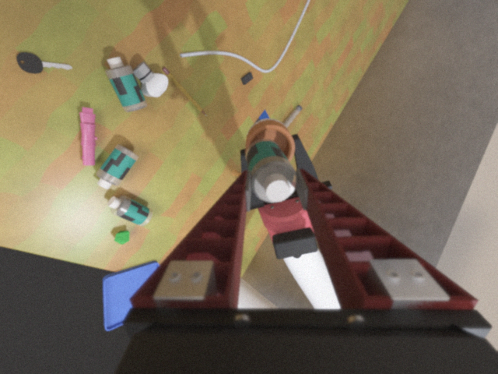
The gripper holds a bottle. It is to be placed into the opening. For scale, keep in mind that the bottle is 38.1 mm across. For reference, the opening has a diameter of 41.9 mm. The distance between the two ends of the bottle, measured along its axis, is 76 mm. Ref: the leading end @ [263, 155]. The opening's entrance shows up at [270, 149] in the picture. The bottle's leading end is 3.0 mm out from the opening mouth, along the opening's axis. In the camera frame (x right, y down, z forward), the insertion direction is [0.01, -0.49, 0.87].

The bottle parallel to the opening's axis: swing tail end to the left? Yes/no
yes
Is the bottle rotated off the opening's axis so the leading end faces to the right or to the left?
left
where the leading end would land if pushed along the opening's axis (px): [263, 154]
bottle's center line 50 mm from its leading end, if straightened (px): [266, 176]
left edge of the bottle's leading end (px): [247, 159]
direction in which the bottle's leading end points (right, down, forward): [-0.09, -0.48, 0.87]
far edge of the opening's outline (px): [273, 167]
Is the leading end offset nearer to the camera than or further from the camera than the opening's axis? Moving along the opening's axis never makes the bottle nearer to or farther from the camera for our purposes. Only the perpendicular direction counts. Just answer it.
further
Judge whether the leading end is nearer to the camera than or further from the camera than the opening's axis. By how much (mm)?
further, 3.7 mm
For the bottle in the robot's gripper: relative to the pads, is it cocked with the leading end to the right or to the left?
left
